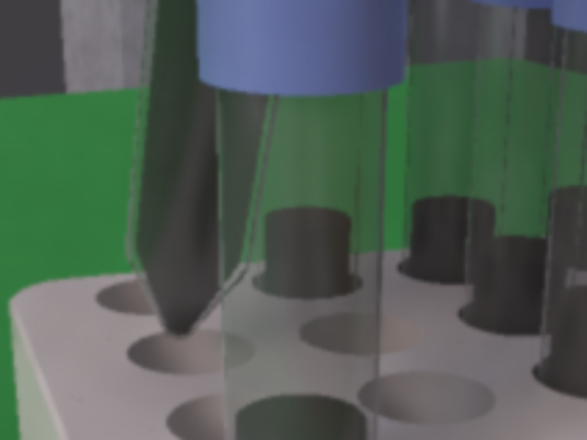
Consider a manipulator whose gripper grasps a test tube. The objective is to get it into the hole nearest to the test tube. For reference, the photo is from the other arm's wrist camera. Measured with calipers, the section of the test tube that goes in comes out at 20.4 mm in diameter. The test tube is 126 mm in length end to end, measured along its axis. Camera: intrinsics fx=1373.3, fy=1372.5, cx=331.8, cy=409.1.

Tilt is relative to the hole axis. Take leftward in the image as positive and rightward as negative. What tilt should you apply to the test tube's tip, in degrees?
-7°
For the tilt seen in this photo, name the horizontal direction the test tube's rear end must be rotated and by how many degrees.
Left, 7°
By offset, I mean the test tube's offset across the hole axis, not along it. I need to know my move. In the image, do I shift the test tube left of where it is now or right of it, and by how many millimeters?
Right of it, 2.2 mm
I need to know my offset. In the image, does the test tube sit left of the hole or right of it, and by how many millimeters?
Left of it, 2.2 mm
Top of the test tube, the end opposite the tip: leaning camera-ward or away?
Camera-ward
